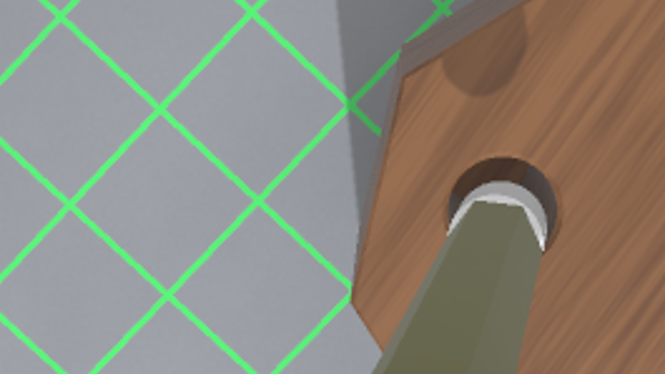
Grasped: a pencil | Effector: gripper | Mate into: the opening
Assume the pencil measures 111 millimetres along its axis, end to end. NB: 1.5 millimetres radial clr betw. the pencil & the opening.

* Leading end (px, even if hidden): [501, 224]
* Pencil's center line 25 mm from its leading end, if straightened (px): [519, 275]
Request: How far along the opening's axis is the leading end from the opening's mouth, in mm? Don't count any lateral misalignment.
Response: Hard to tell when looking along the axis: probably 3 to 23 mm. A side view would help.
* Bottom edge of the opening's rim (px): [502, 265]
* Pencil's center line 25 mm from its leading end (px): [483, 272]
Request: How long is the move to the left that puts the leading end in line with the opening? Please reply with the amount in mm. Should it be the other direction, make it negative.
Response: -0.9
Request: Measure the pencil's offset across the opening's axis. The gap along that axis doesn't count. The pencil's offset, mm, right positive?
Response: -0.9 mm
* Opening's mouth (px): [502, 211]
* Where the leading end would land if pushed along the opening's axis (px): [495, 206]
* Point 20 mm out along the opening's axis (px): [515, 246]
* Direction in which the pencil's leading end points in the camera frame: [0.14, -0.11, 0.98]
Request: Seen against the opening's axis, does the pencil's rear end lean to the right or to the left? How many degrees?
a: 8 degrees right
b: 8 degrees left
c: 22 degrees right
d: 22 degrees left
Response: b
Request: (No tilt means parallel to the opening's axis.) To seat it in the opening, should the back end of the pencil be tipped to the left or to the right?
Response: right
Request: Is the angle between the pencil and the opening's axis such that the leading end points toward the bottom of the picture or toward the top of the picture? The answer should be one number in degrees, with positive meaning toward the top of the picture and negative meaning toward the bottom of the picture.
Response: -1
